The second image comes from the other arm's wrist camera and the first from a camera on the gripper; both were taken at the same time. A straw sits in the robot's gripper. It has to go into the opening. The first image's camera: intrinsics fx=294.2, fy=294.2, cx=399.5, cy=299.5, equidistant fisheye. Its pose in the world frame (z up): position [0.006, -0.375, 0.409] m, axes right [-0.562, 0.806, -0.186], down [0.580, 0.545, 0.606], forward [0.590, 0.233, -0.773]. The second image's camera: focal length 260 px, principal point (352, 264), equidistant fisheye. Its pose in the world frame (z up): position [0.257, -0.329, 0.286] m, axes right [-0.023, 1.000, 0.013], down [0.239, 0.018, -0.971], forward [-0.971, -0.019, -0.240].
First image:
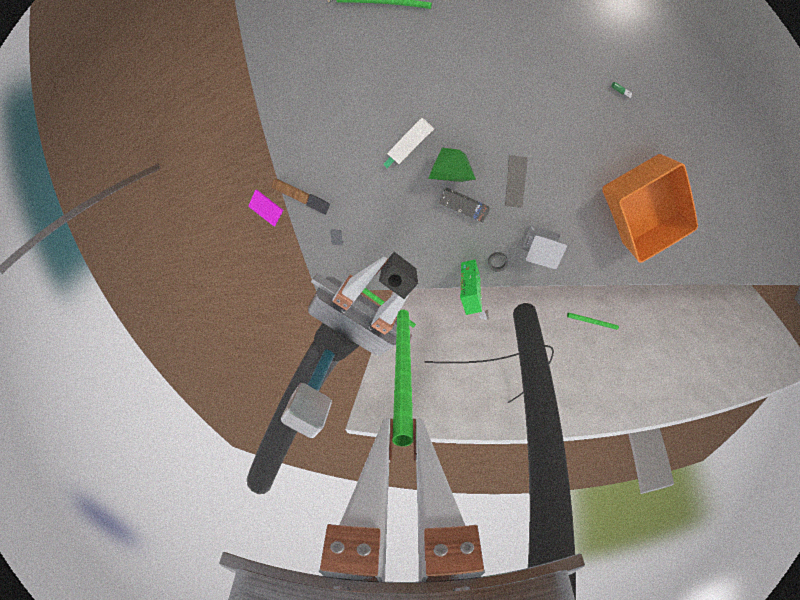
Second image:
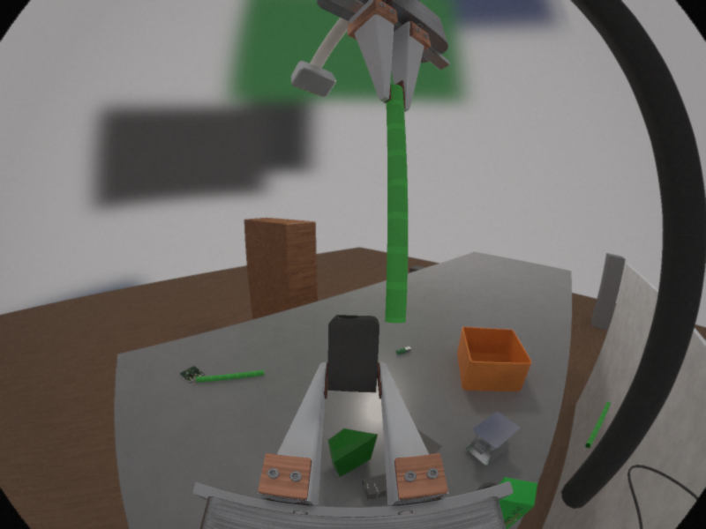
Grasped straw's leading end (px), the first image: (403, 314)
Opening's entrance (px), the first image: (394, 280)
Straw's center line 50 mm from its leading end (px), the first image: (403, 350)
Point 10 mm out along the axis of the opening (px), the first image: (394, 285)
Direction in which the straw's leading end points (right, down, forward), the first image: [0.01, -0.42, 0.91]
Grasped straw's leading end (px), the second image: (395, 321)
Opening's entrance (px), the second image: (348, 316)
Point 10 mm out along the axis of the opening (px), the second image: (348, 298)
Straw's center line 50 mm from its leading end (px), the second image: (397, 212)
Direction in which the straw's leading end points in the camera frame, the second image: [-0.03, 1.00, -0.05]
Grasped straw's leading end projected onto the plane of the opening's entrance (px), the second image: (395, 324)
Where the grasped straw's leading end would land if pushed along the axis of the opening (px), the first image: (403, 313)
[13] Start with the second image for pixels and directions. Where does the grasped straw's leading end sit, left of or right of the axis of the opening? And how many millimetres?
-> Right, 23 mm
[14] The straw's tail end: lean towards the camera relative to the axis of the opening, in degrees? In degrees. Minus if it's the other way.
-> 0
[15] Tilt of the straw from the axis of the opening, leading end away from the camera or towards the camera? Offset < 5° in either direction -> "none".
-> none
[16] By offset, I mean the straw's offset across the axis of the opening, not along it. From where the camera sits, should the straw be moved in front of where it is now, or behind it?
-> behind
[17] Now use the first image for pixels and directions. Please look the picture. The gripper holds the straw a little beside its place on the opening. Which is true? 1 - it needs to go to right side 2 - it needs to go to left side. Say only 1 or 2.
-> 2
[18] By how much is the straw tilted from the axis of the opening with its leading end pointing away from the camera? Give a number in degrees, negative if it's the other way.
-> 0
